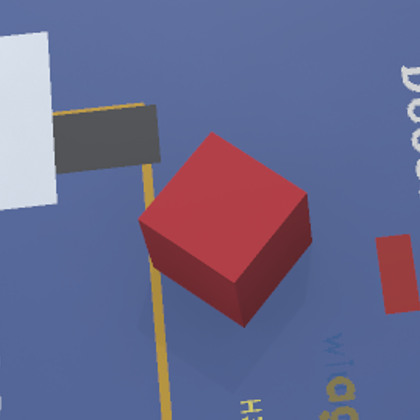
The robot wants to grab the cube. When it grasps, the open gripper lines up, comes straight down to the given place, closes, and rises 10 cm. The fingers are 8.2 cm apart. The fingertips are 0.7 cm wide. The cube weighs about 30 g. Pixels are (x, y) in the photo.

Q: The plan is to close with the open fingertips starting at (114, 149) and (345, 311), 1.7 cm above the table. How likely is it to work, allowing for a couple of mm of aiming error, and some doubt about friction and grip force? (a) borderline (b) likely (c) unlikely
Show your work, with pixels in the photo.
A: Way in: clear.
The fingers overlap it by 1.5 cm from their tips.
Width at the pads: 3.2 cm
Once gripped, the pads press on it head-on.
Weight: about 30 g
Center of mass: (228, 231), 0.0 cm horizontally from the middle of where it's gripped
The pads can hold that.
Answer: b
